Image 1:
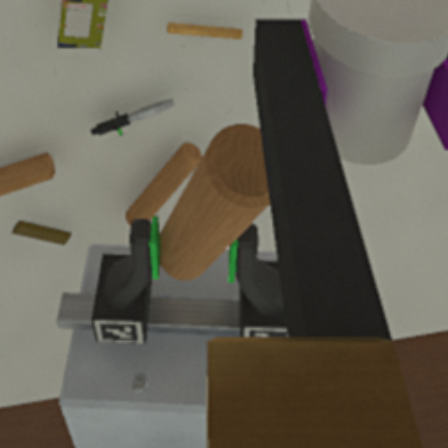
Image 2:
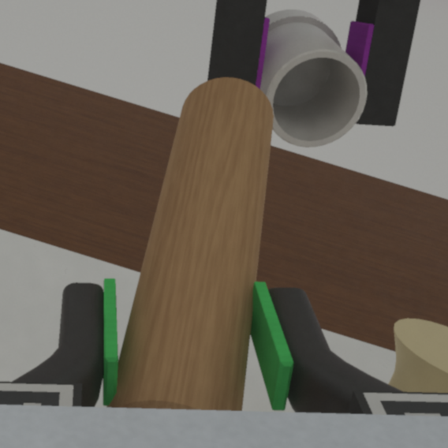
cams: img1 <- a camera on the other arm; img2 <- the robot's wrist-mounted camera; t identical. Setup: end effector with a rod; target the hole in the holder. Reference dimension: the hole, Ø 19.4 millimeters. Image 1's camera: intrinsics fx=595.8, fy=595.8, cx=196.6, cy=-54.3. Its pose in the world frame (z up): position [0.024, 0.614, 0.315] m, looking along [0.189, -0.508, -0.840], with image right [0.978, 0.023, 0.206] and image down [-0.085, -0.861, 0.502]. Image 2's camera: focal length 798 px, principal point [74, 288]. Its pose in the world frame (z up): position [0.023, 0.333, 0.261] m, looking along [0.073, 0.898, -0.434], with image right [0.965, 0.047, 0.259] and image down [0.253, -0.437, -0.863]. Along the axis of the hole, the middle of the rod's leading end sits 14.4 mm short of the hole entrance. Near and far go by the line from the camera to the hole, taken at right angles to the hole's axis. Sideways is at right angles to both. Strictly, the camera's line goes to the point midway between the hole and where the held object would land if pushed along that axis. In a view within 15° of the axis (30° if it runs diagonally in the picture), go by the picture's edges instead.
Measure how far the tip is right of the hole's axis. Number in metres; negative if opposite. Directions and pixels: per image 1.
-0.0214
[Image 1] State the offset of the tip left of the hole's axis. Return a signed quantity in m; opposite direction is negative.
0.0214
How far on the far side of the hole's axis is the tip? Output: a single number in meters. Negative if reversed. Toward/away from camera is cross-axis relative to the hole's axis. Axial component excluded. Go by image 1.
-0.0062
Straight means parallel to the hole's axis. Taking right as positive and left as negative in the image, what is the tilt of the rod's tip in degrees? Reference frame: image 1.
15°
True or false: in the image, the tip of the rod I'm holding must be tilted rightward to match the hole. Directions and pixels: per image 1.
False
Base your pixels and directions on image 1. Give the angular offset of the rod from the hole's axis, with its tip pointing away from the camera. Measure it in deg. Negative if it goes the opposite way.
-12
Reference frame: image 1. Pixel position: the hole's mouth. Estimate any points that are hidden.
[355, 119]
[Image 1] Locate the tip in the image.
[248, 161]
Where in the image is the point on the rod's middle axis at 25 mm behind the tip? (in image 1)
[224, 194]
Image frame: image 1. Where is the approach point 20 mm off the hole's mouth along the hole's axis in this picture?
[342, 175]
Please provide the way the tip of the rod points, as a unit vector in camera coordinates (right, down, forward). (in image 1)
[0.19, -0.62, -0.76]
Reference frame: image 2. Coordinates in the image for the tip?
[227, 113]
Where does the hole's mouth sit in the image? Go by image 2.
[316, 100]
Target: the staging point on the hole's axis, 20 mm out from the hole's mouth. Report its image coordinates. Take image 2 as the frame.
[338, 130]
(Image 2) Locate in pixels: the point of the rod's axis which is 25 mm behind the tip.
[214, 185]
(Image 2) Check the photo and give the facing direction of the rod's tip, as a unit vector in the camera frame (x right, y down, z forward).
[0.23, -0.70, 0.68]
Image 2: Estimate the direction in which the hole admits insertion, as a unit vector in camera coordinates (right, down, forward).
[0.03, -0.51, 0.86]
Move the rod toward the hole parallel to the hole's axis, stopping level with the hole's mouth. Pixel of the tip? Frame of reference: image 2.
[218, 93]
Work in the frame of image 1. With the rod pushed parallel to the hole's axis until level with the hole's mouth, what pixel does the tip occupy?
[251, 120]
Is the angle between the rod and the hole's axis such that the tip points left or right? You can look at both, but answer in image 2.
right
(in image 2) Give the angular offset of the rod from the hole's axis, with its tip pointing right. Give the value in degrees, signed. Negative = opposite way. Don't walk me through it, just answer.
18
